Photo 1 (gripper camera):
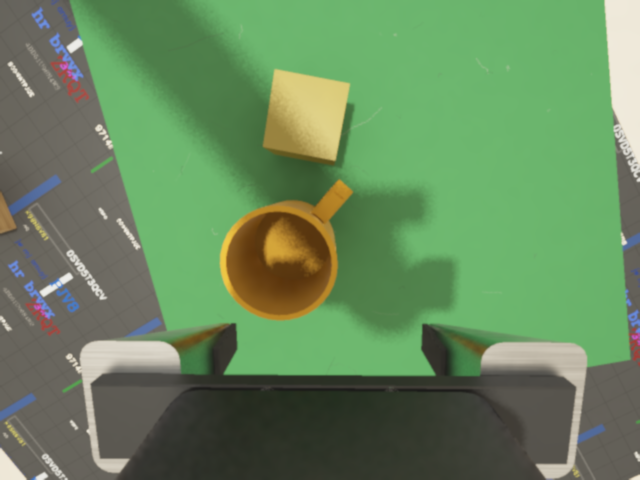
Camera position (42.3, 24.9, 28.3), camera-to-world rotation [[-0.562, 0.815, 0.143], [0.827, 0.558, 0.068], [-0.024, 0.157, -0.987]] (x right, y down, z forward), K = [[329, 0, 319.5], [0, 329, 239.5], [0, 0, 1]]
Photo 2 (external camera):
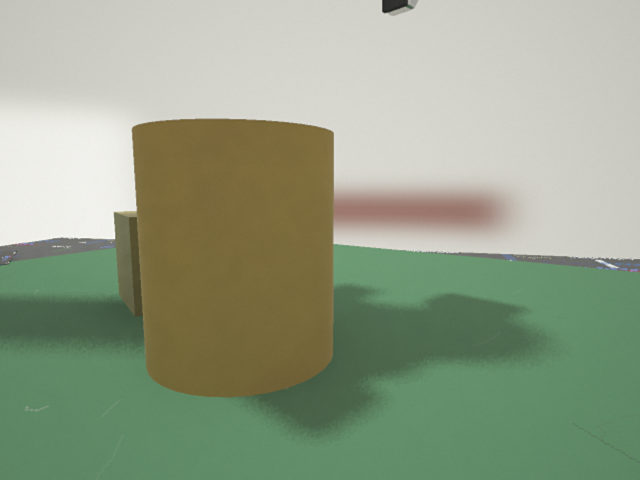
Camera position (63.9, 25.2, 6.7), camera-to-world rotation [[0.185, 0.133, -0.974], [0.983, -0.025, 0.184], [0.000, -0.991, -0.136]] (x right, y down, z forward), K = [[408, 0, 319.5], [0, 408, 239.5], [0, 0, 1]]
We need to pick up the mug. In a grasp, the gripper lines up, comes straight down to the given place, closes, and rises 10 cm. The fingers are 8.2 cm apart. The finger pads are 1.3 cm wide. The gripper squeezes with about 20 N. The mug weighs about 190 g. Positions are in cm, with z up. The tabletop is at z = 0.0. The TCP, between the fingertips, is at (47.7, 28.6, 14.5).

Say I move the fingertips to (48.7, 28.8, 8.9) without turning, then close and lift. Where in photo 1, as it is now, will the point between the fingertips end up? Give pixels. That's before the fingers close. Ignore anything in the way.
(321, 311)

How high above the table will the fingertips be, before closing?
8.9 cm

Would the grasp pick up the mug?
No.

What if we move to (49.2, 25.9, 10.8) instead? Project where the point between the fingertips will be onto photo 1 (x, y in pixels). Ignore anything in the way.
(273, 301)

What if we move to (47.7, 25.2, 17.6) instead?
(246, 323)

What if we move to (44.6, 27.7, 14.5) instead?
(350, 269)

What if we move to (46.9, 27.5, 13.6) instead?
(317, 301)

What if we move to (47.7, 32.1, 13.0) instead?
(386, 360)

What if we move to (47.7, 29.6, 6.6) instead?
(340, 292)

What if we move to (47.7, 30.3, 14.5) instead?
(358, 355)

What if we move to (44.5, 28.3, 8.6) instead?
(353, 249)
